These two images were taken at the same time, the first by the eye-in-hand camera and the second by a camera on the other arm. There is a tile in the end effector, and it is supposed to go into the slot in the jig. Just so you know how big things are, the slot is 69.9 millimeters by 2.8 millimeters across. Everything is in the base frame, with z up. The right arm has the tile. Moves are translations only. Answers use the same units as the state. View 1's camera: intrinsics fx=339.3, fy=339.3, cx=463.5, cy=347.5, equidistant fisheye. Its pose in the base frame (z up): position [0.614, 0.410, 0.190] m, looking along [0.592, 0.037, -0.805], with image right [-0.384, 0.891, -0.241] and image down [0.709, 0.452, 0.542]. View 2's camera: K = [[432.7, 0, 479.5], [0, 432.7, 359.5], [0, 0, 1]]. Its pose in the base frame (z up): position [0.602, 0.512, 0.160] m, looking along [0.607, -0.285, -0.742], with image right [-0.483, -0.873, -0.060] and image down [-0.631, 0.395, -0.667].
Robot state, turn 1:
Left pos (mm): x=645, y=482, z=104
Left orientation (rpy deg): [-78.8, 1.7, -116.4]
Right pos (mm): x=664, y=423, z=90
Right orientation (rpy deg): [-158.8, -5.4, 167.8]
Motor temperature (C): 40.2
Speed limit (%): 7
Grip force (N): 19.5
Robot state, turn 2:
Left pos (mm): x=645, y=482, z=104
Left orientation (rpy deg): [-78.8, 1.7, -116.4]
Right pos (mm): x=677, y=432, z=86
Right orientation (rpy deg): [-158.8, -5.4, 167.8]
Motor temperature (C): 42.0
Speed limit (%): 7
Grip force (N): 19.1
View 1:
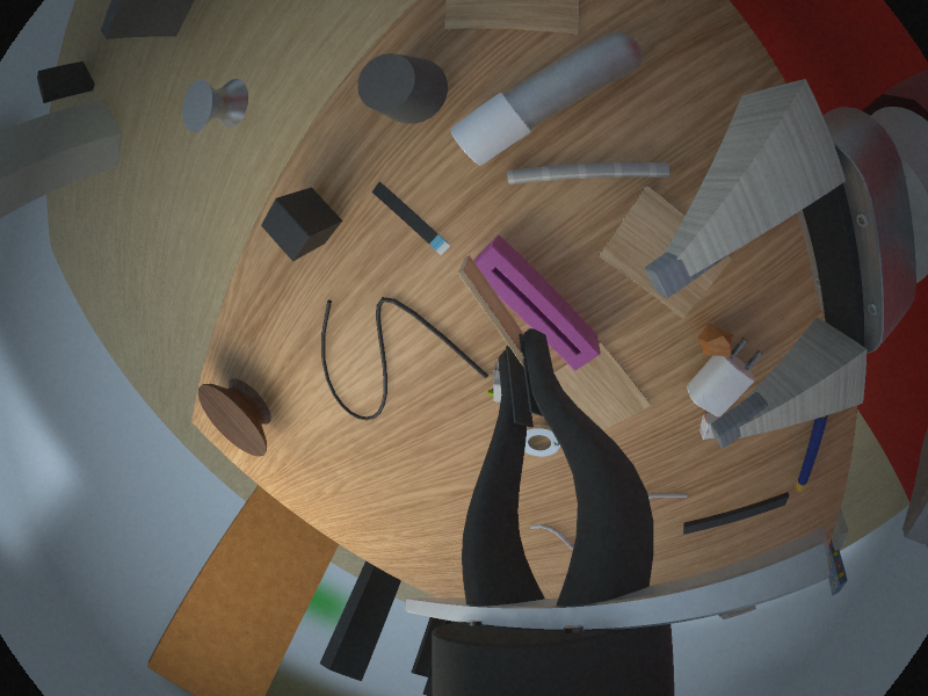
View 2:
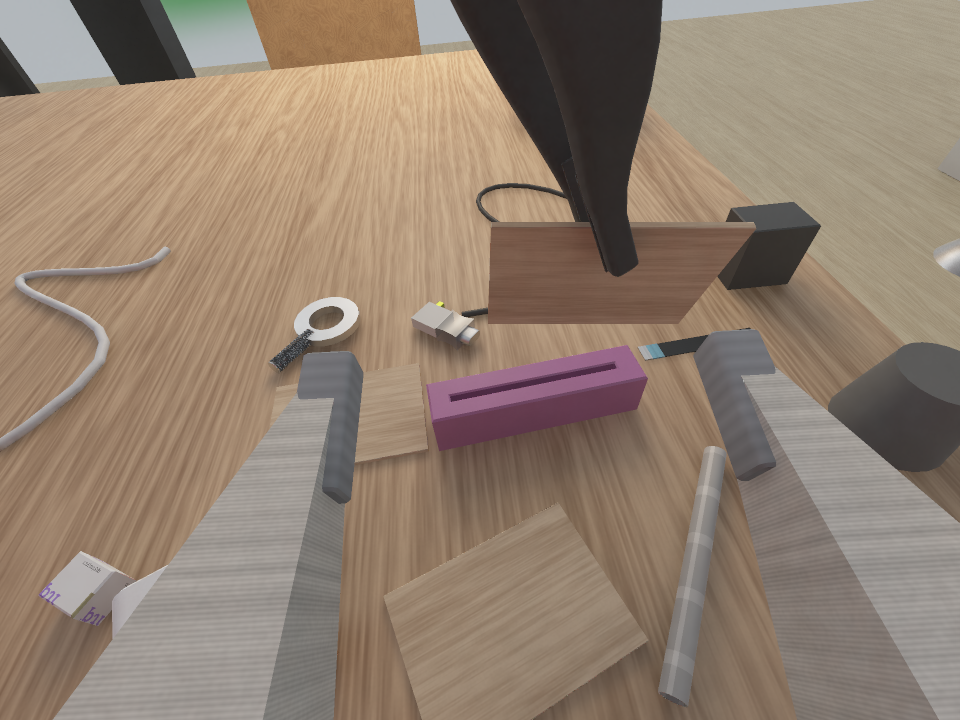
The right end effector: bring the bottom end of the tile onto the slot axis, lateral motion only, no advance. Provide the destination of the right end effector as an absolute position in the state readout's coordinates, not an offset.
x=681, y=449, z=86
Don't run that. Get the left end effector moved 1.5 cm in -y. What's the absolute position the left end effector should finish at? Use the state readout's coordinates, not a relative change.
x=645, y=467, z=104
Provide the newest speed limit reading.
7%
